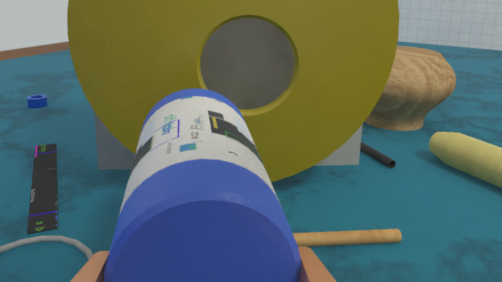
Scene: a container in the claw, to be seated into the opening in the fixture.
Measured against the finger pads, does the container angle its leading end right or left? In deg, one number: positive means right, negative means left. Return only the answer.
-4.1
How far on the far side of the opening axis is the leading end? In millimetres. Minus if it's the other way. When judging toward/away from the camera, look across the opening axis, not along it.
28.5
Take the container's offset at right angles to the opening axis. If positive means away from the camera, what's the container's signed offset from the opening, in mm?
+28.5 mm
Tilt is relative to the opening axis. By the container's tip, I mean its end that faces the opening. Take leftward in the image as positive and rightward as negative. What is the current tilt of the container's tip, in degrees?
2.8°
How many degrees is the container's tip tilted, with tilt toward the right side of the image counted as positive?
-2.8°
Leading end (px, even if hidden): (195, 138)
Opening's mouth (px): (248, 66)
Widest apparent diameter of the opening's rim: 96 px
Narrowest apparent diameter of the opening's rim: 93 px
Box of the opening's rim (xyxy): [200, 18, 295, 112]
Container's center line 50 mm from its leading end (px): (197, 176)
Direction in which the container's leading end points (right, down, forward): [-0.14, -0.26, 0.95]
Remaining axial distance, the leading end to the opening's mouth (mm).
Unclear from nearly end-on: about 28 to 58 mm. A side view would settle it.
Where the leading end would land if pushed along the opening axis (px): (196, 117)
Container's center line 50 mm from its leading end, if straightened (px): (192, 177)
